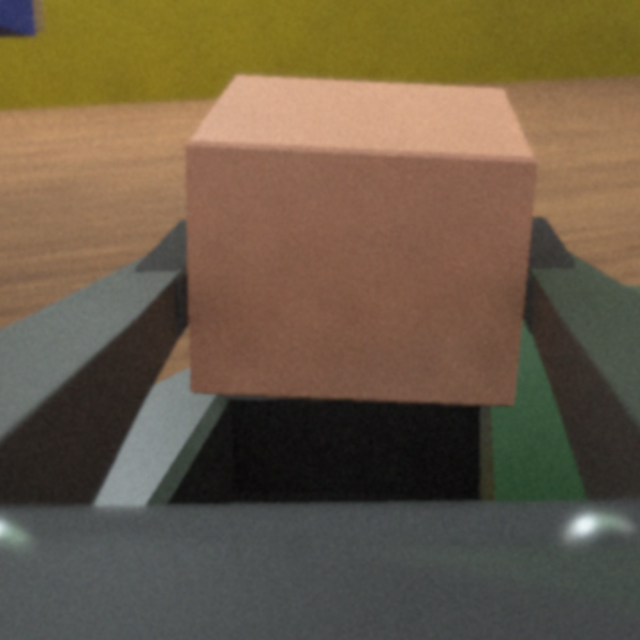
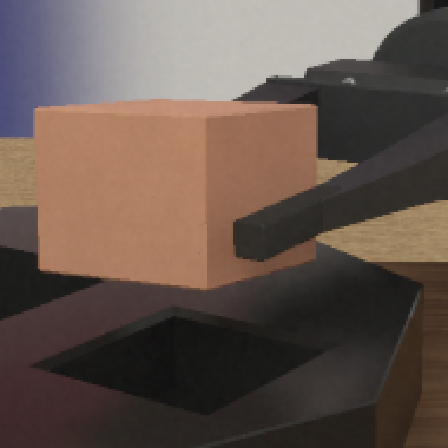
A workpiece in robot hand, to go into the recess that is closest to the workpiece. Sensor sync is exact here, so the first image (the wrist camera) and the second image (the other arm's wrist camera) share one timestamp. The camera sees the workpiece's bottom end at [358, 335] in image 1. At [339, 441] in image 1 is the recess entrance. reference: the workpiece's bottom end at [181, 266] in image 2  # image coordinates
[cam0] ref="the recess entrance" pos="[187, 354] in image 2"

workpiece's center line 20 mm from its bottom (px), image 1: [362, 220]
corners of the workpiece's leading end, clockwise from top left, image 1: [238, 279], [485, 290], [509, 406], [195, 393]
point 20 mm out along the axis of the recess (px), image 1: [336, 330]
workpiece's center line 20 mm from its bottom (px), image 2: [179, 182]
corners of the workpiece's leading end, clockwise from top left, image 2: [43, 271], [159, 246], [312, 261], [206, 291]
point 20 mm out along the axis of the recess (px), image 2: [185, 274]
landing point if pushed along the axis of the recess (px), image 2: [184, 347]
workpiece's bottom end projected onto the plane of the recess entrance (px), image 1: [360, 450]
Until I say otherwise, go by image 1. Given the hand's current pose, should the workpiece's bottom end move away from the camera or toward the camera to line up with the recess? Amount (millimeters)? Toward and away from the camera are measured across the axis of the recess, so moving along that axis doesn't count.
4.0 mm away
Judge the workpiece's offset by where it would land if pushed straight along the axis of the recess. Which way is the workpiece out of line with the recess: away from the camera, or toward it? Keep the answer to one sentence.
It is out of line toward the camera.
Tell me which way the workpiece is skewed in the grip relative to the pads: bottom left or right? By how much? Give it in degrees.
3 degrees left
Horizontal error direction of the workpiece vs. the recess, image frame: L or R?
R
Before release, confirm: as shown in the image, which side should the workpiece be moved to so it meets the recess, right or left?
Left
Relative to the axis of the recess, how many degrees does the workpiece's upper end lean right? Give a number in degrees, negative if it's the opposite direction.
3
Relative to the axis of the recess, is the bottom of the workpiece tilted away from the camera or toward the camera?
away
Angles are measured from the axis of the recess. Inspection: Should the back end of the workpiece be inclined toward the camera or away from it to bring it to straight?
The back end should be inclined 7° away from the camera.
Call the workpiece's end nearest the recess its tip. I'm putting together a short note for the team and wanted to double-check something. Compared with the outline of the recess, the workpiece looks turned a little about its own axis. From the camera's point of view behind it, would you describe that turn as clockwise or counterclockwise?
Counterclockwise
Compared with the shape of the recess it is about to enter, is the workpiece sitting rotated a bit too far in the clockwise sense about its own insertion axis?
No
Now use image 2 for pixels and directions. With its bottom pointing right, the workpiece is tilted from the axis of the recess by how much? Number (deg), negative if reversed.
-1
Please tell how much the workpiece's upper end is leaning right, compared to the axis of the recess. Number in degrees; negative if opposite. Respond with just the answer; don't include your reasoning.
1
